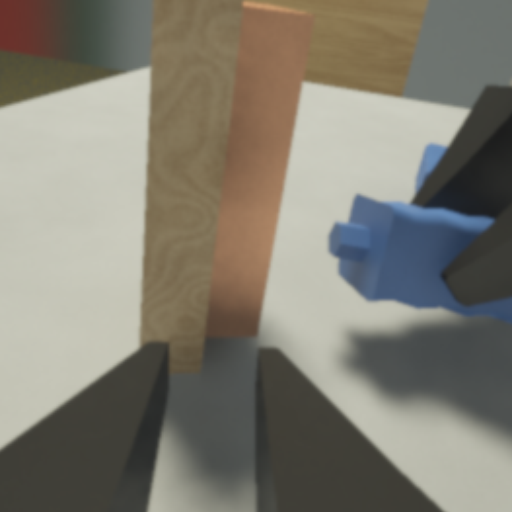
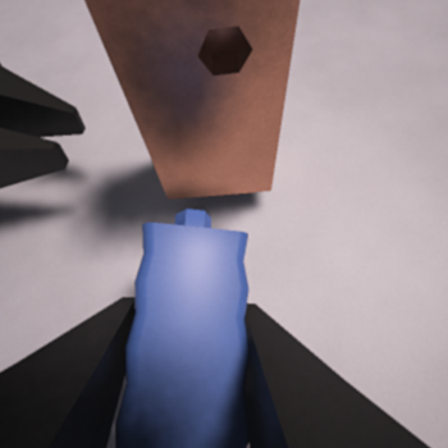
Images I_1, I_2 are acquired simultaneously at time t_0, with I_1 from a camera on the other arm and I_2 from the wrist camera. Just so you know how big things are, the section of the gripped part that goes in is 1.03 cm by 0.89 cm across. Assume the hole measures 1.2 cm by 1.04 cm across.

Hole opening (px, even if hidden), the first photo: [270, 91]
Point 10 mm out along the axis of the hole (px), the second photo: [227, 83]
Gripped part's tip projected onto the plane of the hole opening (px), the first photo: [260, 236]
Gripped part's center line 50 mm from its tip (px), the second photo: [180, 423]
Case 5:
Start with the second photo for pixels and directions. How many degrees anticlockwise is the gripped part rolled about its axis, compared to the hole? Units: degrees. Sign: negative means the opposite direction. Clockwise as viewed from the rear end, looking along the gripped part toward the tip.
-15
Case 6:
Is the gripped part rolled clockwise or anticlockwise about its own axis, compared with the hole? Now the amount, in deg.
Clockwise, 15°
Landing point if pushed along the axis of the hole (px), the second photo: [193, 160]
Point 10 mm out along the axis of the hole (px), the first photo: [309, 95]
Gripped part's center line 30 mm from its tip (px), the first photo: [437, 256]
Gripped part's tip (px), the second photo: [193, 215]
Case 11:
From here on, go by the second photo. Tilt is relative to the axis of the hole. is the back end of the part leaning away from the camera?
yes
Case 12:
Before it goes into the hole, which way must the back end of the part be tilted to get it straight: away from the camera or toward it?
The back end must be tilted 6° toward the camera.
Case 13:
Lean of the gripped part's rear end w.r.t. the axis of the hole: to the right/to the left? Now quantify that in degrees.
Left, 4°
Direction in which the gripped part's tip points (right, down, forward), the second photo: [0.05, -0.92, 0.38]
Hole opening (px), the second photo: [225, 52]
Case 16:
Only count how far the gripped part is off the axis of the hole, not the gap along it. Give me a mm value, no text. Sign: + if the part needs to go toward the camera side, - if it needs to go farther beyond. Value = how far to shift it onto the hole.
35.0
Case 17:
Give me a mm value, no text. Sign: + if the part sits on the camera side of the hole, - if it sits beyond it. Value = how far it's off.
-35.0
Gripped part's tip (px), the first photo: [334, 239]
